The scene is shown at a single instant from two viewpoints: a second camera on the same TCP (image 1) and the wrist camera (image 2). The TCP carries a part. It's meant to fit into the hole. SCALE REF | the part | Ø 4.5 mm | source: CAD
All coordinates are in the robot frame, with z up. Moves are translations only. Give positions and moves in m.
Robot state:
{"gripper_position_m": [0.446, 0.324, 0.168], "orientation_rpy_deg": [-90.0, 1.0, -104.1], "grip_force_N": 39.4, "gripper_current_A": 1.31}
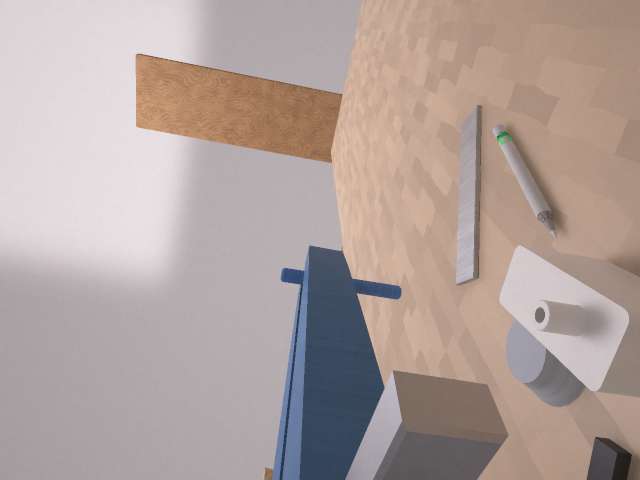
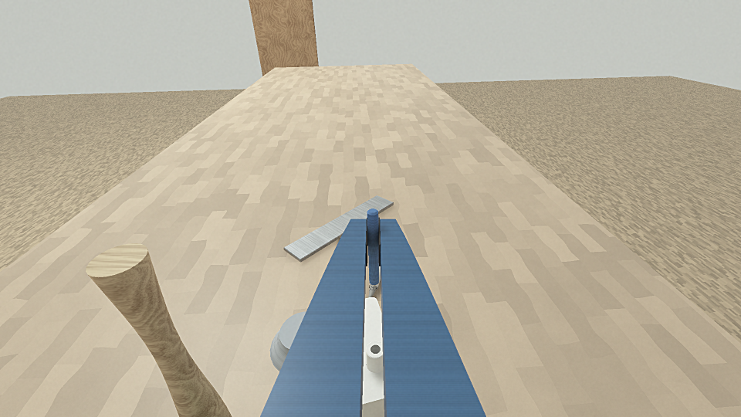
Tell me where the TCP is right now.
[0.446, 0.324, 0.168]
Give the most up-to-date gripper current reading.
1.31 A
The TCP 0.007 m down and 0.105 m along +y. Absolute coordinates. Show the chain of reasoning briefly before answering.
Now at [0.446, 0.324, 0.168]
Move by [0.000, 0.105, -0.007]
x: 0.446 + 0.000 = 0.446
y: 0.324 + 0.105 = 0.429
z: 0.168 - 0.007 = 0.161
Answer: [0.446, 0.429, 0.161]
